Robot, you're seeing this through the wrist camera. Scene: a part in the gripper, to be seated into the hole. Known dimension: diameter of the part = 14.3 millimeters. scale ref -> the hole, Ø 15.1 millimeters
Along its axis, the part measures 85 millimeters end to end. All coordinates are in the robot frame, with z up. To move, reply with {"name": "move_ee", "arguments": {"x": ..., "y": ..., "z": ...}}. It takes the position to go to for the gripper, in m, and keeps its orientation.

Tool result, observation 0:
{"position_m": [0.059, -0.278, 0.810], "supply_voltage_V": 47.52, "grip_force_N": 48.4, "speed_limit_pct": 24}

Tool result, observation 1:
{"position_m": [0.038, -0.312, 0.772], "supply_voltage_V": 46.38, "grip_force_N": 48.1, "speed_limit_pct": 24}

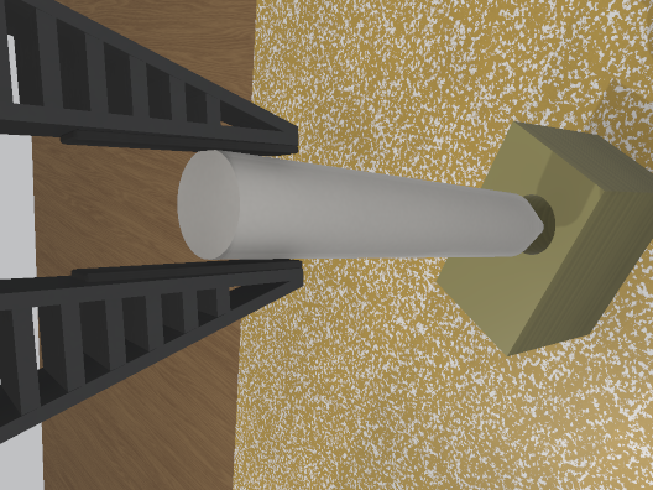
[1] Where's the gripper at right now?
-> [0.038, -0.312, 0.772]
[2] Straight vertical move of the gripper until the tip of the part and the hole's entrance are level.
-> {"name": "move_ee", "arguments": {"x": 0.038, "y": -0.312, "z": 0.768}}
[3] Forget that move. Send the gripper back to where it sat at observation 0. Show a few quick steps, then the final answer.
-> Now at [0.038, -0.312, 0.772]
Move by [0.021, 0.034, 0.038]
x: 0.038 + 0.021 = 0.059
y: -0.312 + 0.034 = -0.278
z: 0.772 + 0.038 = 0.810
=> {"name": "move_ee", "arguments": {"x": 0.059, "y": -0.278, "z": 0.810}}
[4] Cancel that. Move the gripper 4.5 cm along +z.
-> {"name": "move_ee", "arguments": {"x": 0.038, "y": -0.312, "z": 0.817}}
